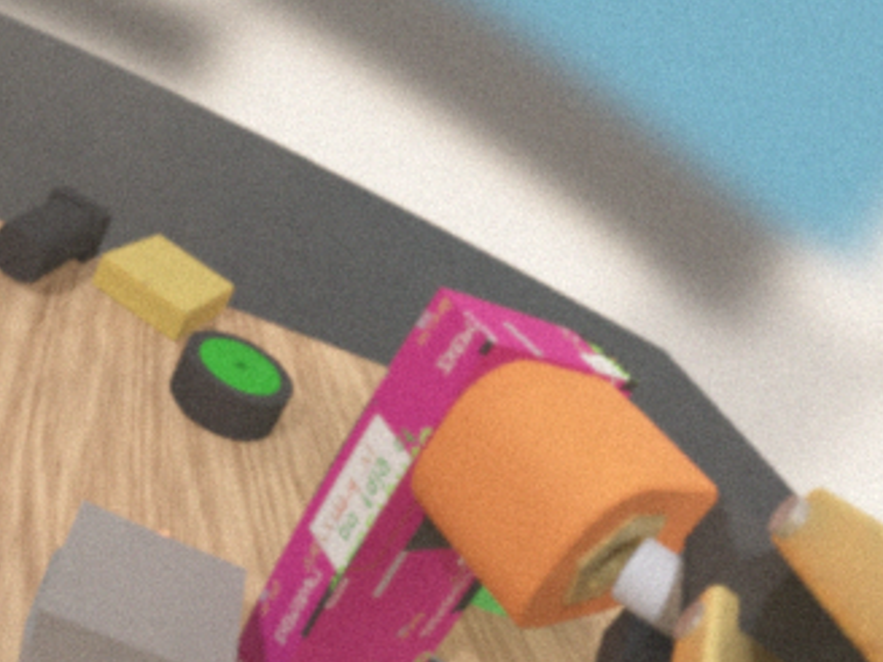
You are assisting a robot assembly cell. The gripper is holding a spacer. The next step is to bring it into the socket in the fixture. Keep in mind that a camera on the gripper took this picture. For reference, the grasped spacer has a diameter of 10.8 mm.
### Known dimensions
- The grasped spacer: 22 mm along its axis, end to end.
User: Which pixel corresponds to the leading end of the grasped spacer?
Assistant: (631, 568)
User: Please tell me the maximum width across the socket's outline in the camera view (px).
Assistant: 74 px
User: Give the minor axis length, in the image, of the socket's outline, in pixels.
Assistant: 22 px
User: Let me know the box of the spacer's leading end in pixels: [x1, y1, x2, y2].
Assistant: [611, 538, 651, 597]
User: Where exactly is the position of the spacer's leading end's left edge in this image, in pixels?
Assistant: (611, 597)
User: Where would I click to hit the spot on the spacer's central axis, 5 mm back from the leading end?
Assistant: (659, 586)
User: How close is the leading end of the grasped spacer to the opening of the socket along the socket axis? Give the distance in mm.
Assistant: 1.6 mm
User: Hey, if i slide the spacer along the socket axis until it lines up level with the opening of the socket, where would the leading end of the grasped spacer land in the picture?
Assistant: (624, 561)
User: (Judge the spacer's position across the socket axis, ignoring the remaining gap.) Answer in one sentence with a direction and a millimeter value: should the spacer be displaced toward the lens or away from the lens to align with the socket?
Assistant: It should be displaced 2.3 mm toward the lens.
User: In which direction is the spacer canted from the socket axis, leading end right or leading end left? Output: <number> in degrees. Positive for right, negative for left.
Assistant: -14
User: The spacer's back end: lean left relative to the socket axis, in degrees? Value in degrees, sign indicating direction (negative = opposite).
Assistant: -14
